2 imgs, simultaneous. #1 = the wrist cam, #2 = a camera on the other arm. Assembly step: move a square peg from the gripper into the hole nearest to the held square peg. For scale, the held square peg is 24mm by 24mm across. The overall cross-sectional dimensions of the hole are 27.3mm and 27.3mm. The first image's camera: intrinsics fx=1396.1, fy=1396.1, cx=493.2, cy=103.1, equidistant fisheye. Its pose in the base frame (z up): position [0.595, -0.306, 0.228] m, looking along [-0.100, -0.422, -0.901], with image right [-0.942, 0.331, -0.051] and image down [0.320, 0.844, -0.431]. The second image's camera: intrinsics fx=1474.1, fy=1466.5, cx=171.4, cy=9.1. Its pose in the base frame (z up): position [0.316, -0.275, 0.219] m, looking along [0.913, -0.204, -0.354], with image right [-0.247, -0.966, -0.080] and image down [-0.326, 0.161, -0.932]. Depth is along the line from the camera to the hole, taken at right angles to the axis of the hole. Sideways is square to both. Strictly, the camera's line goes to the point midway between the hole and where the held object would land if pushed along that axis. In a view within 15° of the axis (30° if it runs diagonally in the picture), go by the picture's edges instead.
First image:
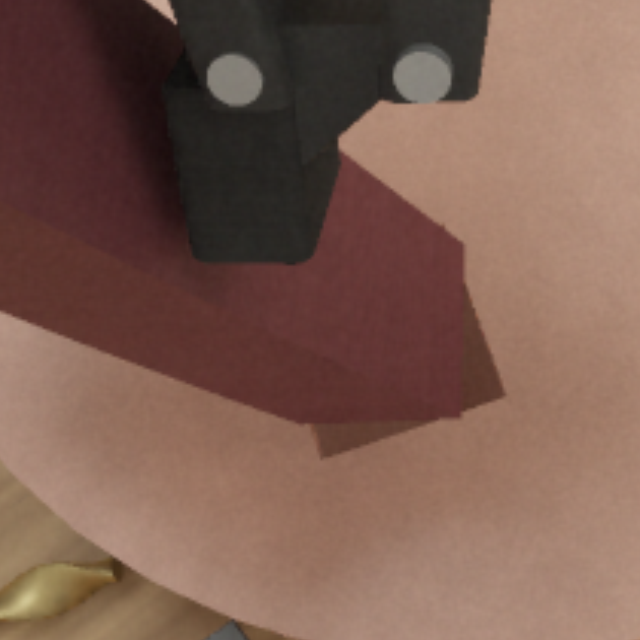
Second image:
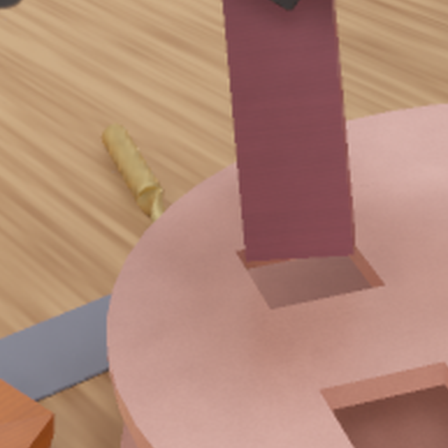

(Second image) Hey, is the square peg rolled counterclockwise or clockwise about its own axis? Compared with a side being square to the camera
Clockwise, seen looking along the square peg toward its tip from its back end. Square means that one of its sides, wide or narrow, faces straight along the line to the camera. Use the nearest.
clockwise

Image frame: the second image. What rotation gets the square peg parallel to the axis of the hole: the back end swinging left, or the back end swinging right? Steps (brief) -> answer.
Tip at [302, 246]
50 mm back along its center line: [283, 31]
If it were straight, that would be at [291, 47]
The difference has a component of 7.4 px left
At about 4.49 px/mm, that's 7.4 / 4.49 = 1.6 mm
Its back end leans asin(1.6 / 50) = 2° that way, so its tip points right
=> right

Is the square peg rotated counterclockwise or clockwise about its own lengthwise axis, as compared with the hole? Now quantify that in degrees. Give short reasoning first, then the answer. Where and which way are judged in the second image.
Across its tip, its midline runs from [250, 249] to [354, 243]
Matched to the hole, that would run from [252, 253] to [351, 239]
So it's rolled about 21° clockwise
=> clockwise, 21 deg

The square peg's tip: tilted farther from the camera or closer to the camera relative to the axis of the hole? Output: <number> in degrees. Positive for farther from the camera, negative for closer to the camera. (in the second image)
-18

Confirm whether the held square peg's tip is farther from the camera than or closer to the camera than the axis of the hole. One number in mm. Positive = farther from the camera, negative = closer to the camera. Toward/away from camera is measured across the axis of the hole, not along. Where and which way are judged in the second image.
-0.5
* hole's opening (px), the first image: [383, 339]
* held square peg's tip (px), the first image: [381, 335]
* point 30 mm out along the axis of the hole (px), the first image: [352, 271]
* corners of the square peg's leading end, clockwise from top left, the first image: [308, 258], [464, 244], [461, 418], [299, 424]
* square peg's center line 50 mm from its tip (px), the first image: [184, 230]
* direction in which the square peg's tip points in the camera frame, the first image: [0.35, 0.37, 0.86]
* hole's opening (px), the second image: [308, 267]
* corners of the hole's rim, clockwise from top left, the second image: [235, 251], [343, 229], [385, 285], [270, 309]
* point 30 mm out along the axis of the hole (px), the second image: [302, 152]
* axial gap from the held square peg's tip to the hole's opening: 6.0 mm
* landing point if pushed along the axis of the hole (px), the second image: [303, 269]
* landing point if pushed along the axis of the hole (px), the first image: [386, 347]

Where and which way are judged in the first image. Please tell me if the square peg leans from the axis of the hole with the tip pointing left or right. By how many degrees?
right, 17 deg

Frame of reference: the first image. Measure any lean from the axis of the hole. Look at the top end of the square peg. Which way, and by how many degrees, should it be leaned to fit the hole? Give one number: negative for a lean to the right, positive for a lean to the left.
-17°
